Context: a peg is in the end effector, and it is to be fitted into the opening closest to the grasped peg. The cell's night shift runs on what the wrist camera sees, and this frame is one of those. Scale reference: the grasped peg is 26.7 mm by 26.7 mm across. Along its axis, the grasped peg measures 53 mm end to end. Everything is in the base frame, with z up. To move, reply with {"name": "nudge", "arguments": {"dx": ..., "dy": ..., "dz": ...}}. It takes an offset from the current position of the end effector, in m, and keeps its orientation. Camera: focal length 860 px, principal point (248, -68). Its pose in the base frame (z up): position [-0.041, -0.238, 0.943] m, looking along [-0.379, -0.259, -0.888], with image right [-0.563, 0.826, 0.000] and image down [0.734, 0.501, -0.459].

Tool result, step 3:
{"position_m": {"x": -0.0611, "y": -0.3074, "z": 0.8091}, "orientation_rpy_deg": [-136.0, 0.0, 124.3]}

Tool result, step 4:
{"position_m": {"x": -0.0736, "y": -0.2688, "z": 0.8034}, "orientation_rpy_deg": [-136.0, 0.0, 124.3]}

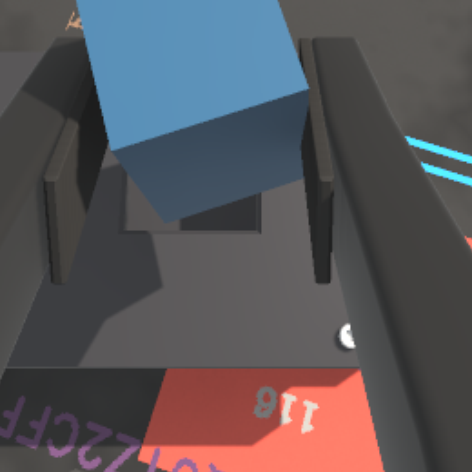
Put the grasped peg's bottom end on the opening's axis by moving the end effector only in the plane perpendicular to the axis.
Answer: {"name": "nudge", "arguments": {"dx": 0.0030, "dy": -0.0053, "dz": 0.0000}}

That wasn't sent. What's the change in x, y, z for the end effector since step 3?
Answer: {"x": -0.0125, "y": 0.0386, "z": -0.0057}
